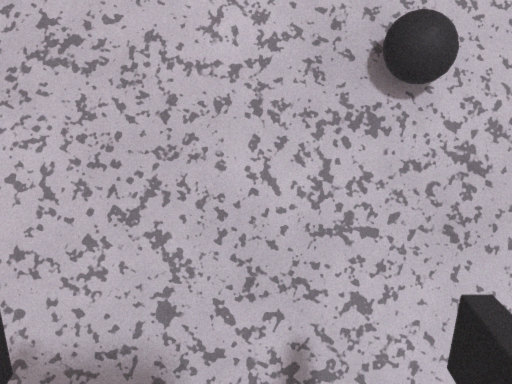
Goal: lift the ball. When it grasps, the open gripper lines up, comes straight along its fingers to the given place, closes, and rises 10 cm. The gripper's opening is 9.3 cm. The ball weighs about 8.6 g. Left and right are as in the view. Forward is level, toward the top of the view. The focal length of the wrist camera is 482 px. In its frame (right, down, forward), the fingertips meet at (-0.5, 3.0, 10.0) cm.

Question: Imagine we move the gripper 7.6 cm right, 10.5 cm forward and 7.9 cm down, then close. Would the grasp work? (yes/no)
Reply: yes

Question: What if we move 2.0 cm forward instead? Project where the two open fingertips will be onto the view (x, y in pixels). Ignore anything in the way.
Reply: (13, 238) and (447, 237)

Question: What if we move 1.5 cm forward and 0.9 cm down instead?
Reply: (30, 263) and (431, 262)

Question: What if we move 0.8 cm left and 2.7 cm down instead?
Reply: (21, 324) and (378, 320)

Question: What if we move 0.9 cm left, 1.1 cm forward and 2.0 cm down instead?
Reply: (11, 282) and (382, 279)

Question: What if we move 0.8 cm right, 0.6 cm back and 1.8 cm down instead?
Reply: (72, 351) and (452, 346)
